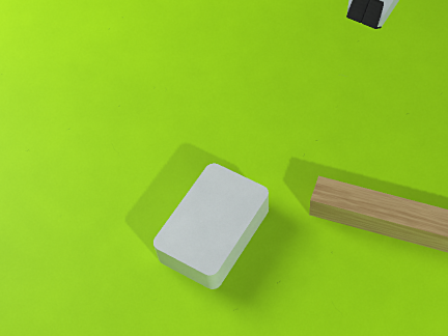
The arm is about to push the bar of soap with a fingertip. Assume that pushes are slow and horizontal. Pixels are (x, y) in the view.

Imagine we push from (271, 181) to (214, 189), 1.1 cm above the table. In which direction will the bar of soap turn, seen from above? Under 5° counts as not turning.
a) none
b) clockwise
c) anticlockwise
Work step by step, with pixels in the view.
In the view, it goes mostly left.
The center of mass is at (213, 224).
The push's line passes above the center of mass.
Pushing left, above the center of mass, turns it counterclockwise.
Answer: c
